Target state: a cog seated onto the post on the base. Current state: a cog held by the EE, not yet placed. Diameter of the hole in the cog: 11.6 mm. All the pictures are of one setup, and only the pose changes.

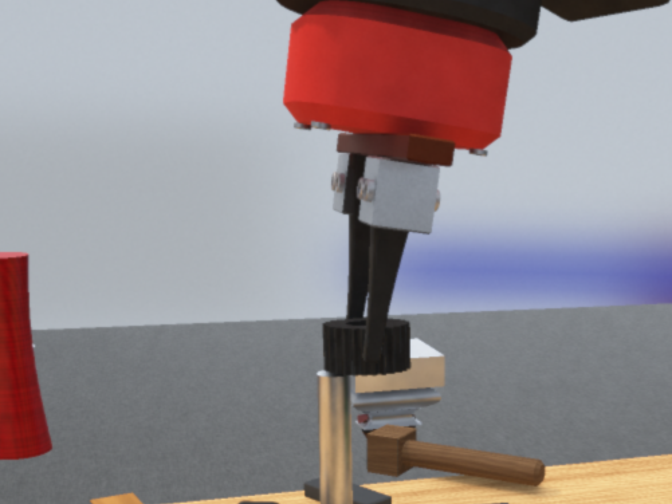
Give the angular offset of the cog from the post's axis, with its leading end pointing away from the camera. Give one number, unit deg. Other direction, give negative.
-3
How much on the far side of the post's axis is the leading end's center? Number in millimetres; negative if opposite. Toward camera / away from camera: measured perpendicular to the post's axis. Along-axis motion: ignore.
+1
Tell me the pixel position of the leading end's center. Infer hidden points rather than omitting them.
(367, 368)
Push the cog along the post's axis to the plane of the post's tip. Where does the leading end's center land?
(367, 371)

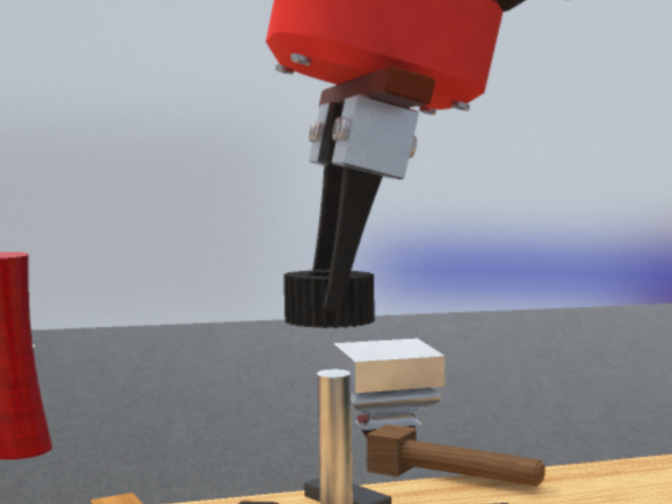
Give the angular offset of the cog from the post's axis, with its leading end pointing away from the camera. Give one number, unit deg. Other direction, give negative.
-2
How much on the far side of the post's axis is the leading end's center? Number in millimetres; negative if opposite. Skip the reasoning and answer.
-2
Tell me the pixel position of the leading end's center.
(330, 321)
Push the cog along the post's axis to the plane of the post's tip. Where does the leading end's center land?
(331, 375)

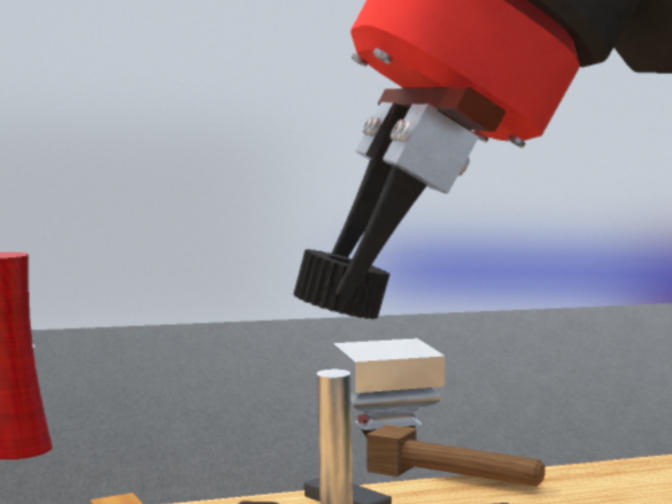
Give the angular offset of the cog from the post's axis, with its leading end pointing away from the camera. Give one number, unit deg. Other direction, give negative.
-1
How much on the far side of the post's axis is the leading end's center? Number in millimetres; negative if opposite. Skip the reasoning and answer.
+5
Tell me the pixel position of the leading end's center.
(335, 306)
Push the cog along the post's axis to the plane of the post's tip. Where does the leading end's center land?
(337, 369)

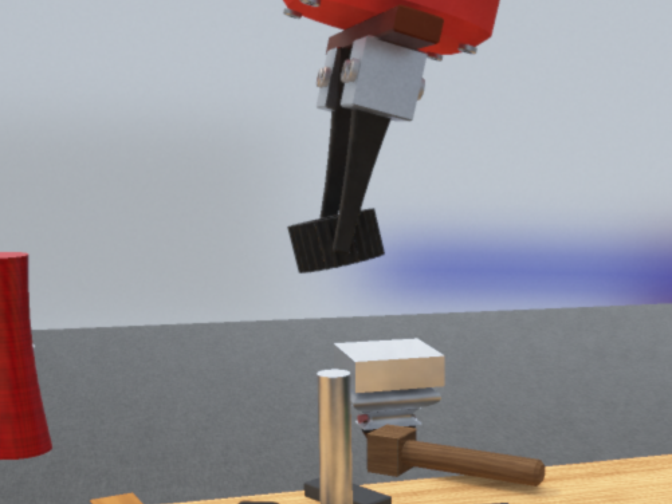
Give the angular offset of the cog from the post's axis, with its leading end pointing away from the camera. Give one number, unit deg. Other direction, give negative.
-3
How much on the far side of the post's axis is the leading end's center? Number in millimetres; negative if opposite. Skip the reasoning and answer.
+5
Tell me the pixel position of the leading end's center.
(342, 263)
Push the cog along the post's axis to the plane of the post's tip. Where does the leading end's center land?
(344, 369)

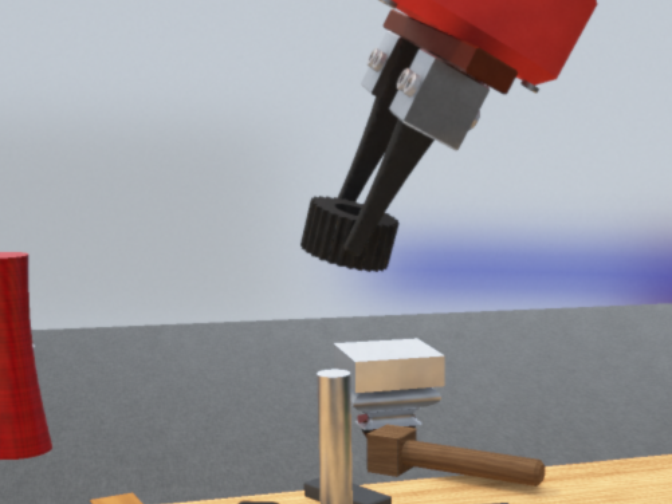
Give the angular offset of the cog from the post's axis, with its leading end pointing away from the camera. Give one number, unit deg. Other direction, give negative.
+8
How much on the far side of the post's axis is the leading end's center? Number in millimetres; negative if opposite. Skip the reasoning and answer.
+1
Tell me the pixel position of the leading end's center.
(344, 255)
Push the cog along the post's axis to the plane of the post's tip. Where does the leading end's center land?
(346, 372)

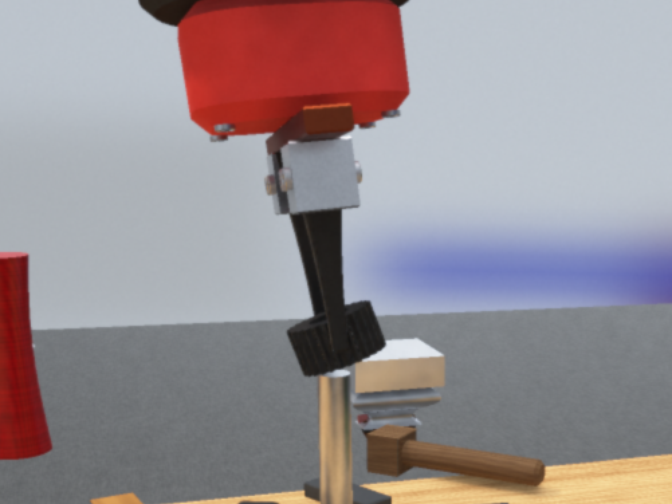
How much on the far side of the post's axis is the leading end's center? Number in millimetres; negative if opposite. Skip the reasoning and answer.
-3
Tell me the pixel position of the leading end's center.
(345, 359)
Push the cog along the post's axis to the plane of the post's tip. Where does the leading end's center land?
(345, 375)
